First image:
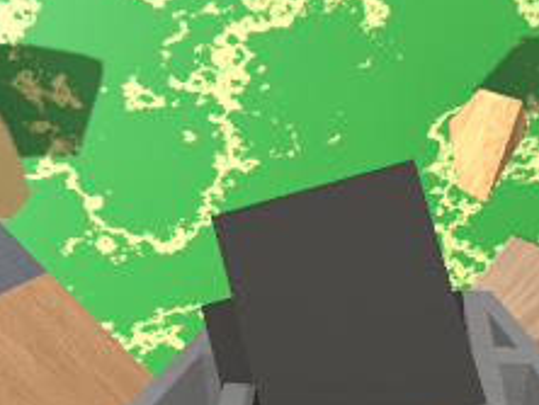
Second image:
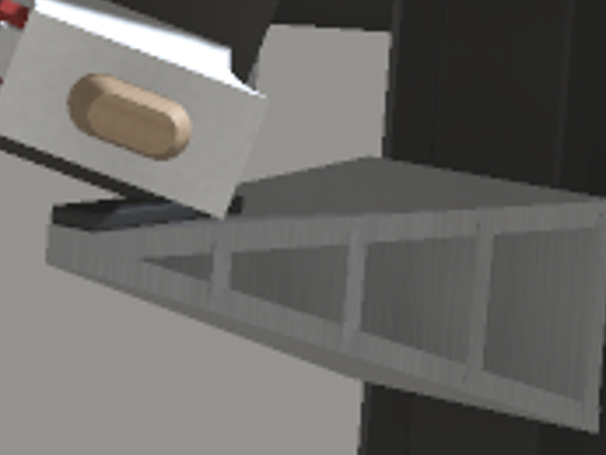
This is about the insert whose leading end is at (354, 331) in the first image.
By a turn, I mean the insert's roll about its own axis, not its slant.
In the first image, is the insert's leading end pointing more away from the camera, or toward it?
away

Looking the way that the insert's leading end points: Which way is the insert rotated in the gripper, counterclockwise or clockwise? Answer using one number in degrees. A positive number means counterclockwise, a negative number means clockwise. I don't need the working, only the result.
17

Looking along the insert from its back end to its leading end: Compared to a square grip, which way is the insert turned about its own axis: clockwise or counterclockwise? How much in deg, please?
17° counterclockwise
